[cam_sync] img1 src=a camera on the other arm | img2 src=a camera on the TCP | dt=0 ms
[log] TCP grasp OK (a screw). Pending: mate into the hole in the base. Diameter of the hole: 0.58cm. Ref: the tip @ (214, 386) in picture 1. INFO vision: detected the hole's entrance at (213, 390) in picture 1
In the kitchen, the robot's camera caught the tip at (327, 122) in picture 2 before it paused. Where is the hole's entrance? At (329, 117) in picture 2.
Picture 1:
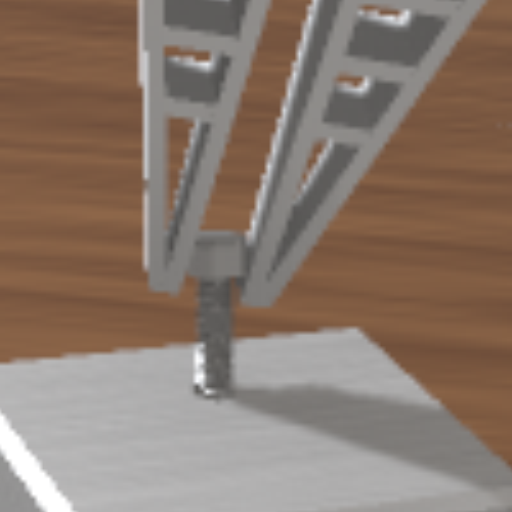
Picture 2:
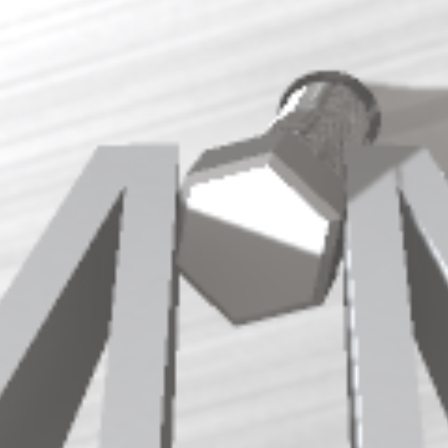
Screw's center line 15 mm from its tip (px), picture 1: (215, 280)
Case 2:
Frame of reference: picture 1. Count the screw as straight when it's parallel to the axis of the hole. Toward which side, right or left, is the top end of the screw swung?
left
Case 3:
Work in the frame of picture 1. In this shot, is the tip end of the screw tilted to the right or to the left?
It's tilted to the right.
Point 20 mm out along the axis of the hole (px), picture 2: (299, 294)
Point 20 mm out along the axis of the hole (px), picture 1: (233, 257)
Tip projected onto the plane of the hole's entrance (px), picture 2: (328, 117)
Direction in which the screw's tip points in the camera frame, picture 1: [0.04, 0.95, 0.31]
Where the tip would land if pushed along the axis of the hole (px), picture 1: (213, 390)
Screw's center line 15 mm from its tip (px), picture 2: (276, 204)
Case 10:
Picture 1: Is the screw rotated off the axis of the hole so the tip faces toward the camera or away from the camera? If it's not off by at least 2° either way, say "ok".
Toward
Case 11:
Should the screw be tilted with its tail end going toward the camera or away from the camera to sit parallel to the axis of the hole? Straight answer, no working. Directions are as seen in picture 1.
Toward
